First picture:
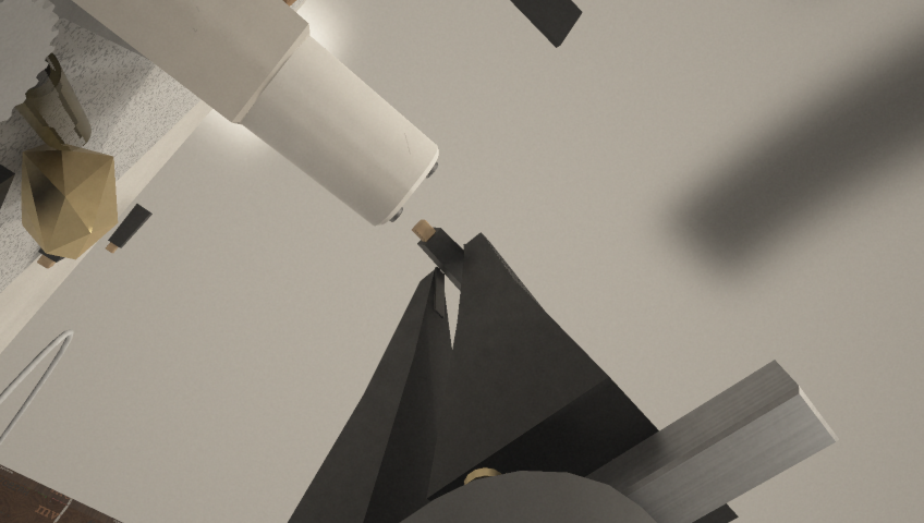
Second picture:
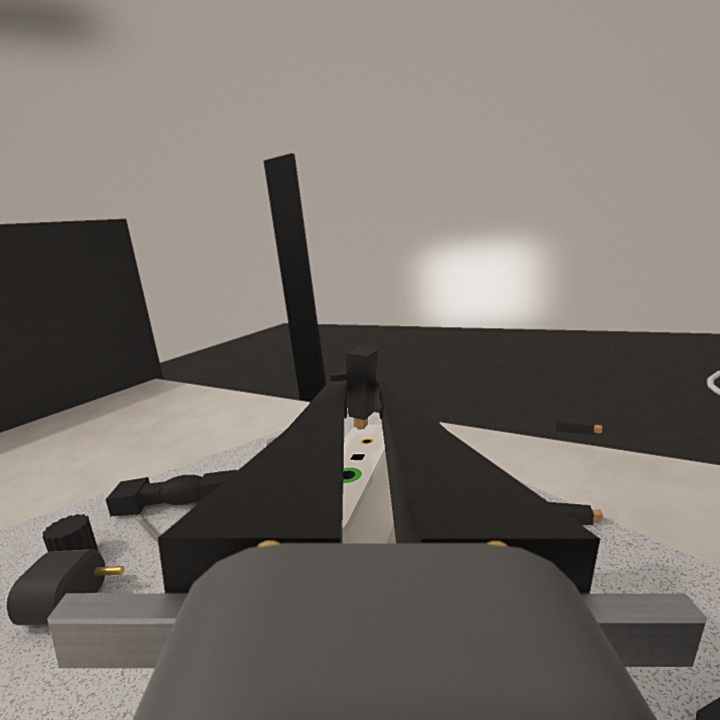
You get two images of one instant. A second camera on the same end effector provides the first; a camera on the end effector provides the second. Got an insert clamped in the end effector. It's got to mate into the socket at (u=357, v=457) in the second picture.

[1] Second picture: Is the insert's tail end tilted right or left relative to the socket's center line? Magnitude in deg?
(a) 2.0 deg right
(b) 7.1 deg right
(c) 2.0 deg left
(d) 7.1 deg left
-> b

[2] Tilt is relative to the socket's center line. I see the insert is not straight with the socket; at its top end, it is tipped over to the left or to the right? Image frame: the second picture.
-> It is tipped to the right.

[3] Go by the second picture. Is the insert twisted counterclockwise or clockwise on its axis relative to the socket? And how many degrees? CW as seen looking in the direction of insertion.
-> Can't tell exactly from this view: somewhere between 33.0 deg clockwise and 8.0 deg counterclockwise. A closer look or another angle would help.

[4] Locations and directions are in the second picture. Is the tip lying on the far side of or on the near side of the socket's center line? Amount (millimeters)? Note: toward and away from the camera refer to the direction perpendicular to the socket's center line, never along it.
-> 5 mm to the near side

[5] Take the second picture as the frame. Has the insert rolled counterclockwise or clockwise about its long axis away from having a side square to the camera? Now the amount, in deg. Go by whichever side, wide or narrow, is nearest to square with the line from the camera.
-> Can't tell exactly from this view: somewhere between 57.0 deg clockwise and 16.0 deg clockwise. I'd look again from closer, or from another side.

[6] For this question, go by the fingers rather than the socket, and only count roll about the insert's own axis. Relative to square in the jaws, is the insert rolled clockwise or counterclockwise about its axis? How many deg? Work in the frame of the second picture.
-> Unclear from this view: probably between 62.0 deg clockwise and 21.0 deg clockwise. I'd look again from closer, or from another side.

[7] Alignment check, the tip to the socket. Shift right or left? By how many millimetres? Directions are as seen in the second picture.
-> 3 mm left

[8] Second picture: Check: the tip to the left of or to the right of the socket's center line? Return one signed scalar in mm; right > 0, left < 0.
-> 3
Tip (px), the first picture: [418, 224]
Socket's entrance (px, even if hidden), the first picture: [383, 178]
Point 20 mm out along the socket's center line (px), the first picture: [432, 218]
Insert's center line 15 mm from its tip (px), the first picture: [449, 257]
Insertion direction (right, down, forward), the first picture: [-0.74, -0.59, -0.32]
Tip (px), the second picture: [360, 425]
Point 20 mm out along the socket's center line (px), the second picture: [352, 414]
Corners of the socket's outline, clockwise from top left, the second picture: [353, 453], [365, 454], [361, 460], [349, 459]
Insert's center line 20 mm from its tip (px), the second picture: [361, 380]
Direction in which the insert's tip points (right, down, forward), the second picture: [-0.01, 0.96, 0.29]
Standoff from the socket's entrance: 17 mm
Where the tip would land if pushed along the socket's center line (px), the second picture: [365, 462]
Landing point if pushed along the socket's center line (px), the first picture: [375, 191]

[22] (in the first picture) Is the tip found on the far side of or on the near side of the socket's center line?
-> Near side

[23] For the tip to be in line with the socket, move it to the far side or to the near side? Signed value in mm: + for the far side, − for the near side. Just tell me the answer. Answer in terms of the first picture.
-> 4

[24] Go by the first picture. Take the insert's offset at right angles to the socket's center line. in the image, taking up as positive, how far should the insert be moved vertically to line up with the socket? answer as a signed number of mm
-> +4 mm

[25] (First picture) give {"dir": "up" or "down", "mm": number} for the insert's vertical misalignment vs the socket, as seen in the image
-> {"dir": "down", "mm": 4}
